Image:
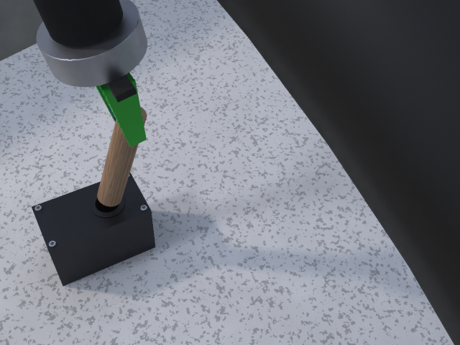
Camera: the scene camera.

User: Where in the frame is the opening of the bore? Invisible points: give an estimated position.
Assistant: (107, 202)
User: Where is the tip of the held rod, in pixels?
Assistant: (109, 196)
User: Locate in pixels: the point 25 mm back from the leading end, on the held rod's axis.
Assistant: (114, 180)
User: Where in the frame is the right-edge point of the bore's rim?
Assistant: (119, 200)
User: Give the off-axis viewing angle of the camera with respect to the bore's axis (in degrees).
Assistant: 37
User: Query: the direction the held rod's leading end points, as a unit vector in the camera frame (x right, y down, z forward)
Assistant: [-0.32, 0.62, 0.71]
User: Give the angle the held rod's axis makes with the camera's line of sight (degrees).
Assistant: 38
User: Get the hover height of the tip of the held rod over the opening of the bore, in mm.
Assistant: 15.9
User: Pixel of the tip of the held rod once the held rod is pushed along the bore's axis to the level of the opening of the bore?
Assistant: (111, 206)
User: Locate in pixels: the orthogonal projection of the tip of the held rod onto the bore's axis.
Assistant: (105, 193)
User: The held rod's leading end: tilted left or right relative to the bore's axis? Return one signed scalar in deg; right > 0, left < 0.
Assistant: -16
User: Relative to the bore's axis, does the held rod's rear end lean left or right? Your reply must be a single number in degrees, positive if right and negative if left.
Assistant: 16
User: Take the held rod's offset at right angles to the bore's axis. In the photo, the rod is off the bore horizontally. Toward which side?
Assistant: The right side
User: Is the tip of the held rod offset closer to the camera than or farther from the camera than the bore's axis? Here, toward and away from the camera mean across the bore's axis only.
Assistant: closer
